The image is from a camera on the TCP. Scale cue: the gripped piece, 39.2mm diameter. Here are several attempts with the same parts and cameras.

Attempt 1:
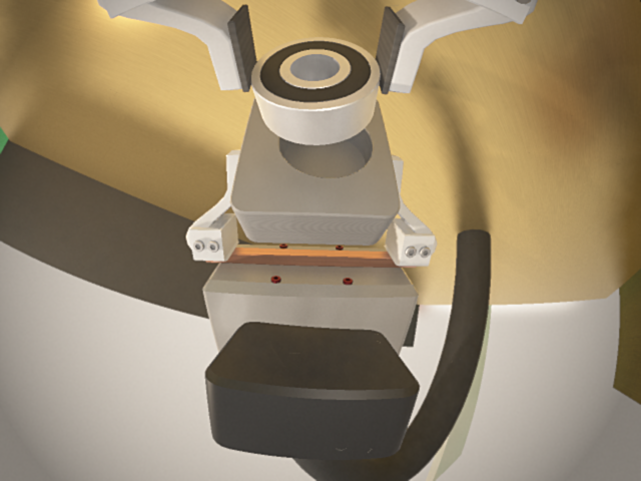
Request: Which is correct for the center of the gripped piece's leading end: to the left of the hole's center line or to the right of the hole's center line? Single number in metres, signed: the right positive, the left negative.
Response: -0.0045
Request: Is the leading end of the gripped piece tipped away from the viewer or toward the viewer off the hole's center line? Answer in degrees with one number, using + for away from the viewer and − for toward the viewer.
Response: 7
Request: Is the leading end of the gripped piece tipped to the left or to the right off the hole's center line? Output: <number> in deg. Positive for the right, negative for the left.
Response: 5
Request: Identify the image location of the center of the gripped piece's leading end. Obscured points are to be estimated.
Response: (317, 101)

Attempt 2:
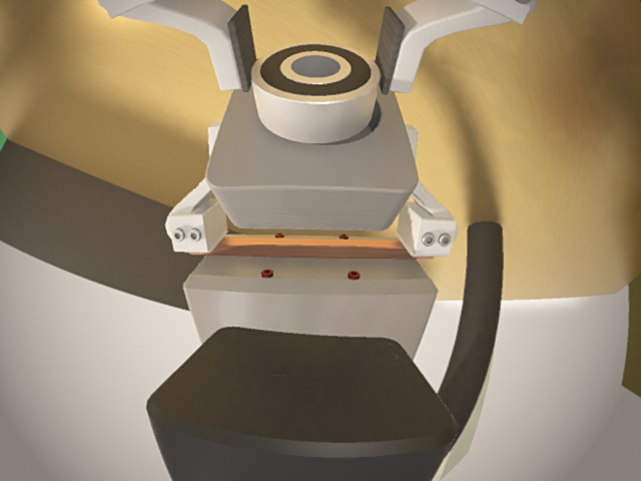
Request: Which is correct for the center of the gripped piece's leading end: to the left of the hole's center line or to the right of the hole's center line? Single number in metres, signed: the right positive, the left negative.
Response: -0.0033
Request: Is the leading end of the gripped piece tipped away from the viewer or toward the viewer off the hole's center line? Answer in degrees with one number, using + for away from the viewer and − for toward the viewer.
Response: 0
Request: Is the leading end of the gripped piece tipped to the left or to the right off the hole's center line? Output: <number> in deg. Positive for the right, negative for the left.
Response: 0
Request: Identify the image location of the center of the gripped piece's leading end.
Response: (315, 103)

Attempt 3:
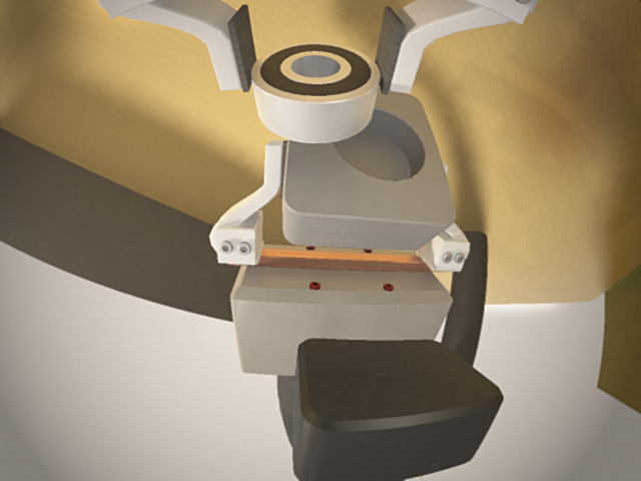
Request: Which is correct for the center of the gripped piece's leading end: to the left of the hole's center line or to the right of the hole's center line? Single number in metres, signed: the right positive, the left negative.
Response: -0.0265
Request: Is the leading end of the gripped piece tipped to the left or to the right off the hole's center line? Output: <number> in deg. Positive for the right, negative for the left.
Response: 5
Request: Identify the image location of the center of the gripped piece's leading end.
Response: (315, 103)

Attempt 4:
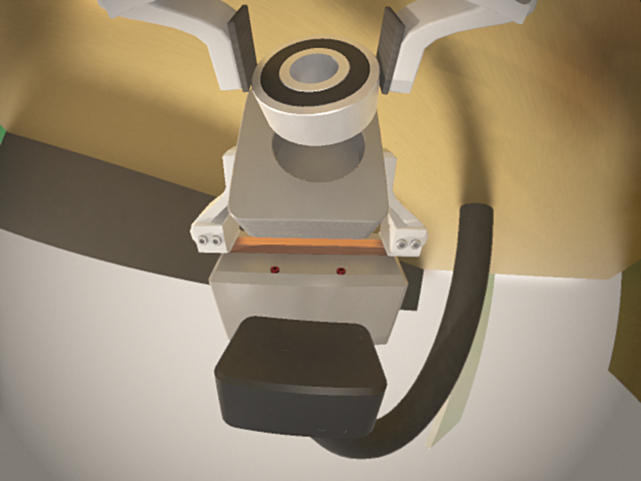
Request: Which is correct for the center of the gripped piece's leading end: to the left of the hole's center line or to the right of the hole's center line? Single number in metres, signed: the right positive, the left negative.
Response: -0.0001
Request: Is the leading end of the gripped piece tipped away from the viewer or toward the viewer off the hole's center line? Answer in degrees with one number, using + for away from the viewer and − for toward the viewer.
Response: 2
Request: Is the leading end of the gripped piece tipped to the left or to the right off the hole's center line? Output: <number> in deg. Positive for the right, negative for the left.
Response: 8
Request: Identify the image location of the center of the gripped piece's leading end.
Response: (320, 99)

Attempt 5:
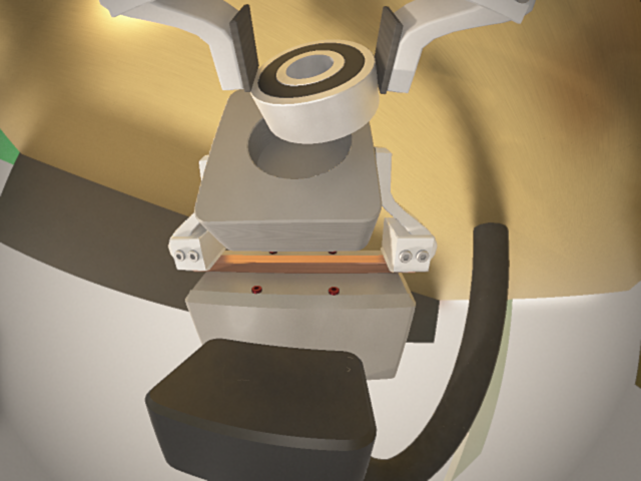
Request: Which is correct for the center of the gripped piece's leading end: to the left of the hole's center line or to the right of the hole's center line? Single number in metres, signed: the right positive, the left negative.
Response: 0.0090
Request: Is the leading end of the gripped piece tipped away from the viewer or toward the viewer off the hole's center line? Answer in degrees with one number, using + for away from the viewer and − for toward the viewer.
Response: -1
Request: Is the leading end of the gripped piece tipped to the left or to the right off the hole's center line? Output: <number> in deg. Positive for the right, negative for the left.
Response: 11
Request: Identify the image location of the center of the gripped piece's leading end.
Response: (321, 102)

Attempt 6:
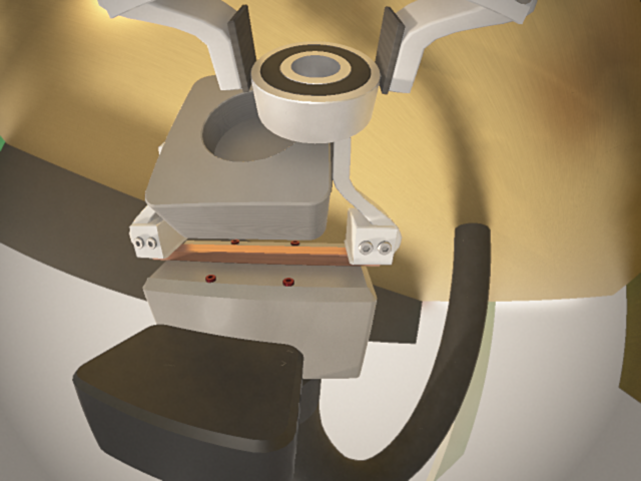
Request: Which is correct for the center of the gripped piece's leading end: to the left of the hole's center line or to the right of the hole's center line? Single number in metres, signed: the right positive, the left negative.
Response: 0.0224
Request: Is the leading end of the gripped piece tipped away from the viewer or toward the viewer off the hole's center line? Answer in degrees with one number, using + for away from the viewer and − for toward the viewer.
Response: 0
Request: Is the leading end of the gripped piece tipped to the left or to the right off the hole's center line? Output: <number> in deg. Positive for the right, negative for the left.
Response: 0
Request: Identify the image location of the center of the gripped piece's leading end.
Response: (315, 103)

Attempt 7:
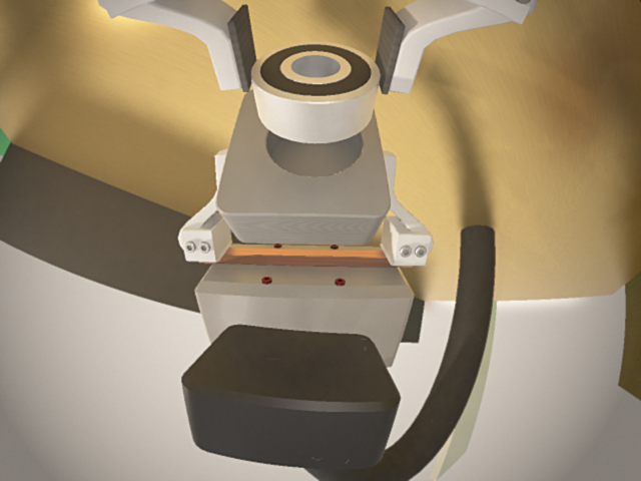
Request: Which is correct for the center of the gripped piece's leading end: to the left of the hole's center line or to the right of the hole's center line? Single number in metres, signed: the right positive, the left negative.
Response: 0.0001
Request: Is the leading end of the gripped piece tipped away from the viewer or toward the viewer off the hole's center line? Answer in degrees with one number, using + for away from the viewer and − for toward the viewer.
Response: 0
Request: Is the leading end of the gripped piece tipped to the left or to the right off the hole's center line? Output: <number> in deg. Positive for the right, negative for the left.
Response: 0
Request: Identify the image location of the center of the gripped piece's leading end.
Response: (315, 103)

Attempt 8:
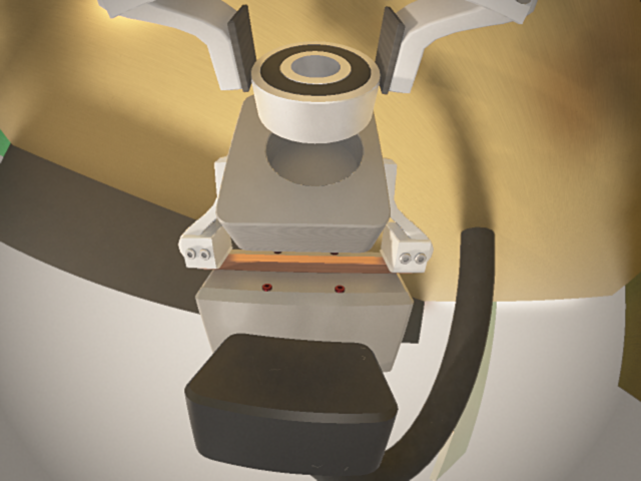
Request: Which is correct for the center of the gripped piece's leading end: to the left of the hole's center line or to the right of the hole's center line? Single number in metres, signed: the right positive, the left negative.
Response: 0.0000
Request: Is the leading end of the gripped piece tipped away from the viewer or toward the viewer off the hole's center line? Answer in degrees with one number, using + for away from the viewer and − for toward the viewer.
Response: 0
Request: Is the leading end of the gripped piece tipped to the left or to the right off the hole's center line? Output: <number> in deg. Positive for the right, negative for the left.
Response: 0
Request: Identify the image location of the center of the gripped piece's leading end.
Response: (315, 103)
